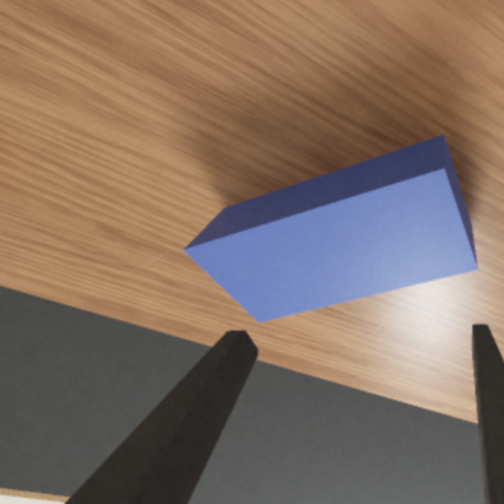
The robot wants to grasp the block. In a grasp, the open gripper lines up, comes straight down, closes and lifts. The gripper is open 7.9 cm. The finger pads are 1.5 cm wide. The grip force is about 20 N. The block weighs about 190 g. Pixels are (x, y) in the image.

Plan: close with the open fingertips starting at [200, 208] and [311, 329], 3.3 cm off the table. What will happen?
It's held firmly, and lifts cleanly.
